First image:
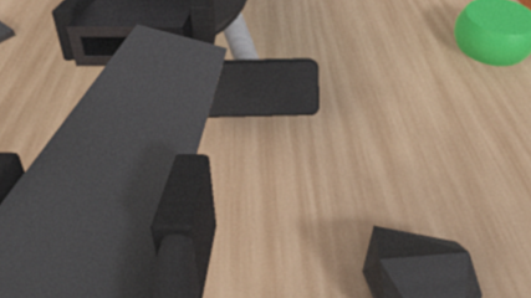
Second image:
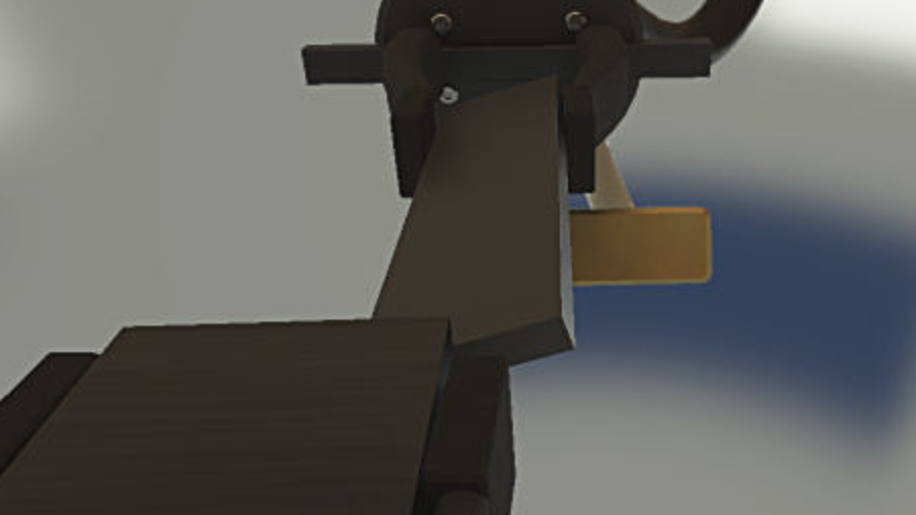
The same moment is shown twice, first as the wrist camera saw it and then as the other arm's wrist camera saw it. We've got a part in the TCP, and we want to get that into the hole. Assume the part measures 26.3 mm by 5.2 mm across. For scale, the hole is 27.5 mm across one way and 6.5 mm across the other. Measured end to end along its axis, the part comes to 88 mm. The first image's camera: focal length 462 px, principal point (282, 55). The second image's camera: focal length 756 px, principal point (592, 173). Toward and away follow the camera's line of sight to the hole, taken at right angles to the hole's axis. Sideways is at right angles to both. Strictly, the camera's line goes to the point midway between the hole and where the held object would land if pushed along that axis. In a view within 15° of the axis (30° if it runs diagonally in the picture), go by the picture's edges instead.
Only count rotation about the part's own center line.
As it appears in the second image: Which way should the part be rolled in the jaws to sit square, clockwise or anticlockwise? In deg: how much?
Clockwise, 17 deg
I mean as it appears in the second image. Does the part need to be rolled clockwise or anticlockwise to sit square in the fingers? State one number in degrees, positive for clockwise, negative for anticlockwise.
17
